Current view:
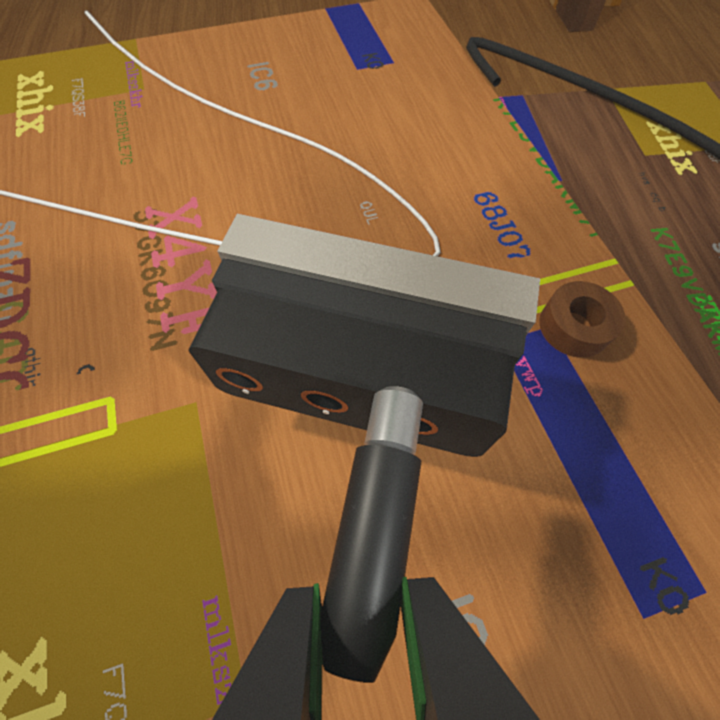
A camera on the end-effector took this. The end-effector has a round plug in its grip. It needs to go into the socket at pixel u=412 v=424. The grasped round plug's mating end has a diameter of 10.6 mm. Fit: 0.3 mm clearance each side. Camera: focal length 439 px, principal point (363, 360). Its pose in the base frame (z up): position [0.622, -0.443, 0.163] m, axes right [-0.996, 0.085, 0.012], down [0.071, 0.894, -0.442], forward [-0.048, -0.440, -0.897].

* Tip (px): (399, 393)
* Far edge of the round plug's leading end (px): (398, 399)
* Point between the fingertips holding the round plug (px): (361, 596)
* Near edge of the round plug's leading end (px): (400, 387)
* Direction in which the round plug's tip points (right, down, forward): [0.20, -0.88, 0.44]
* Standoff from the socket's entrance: 5.3 mm
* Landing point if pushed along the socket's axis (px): (404, 372)
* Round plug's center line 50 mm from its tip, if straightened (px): (334, 659)
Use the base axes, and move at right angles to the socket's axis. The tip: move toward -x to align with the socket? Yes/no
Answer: Yes
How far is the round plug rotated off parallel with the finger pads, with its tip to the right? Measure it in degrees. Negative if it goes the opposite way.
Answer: 15.5
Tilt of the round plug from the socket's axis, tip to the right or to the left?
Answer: Left
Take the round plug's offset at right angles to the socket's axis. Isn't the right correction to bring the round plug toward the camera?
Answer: No
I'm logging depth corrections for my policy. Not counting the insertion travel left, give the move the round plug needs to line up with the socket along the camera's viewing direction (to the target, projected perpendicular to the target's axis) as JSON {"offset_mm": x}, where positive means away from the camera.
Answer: {"offset_mm": 32.9}
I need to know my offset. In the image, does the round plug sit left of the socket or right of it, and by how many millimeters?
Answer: Left of it, 4.9 mm
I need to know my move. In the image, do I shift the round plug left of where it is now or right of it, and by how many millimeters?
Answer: Right of it, 4.9 mm
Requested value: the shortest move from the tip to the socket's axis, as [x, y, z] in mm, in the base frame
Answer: [-5.2, 1.9, -32.8]
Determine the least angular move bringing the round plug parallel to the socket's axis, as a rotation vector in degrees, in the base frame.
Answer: [0, 0, -3]
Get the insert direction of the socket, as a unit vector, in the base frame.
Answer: [-0.34, -0.94, 0.00]
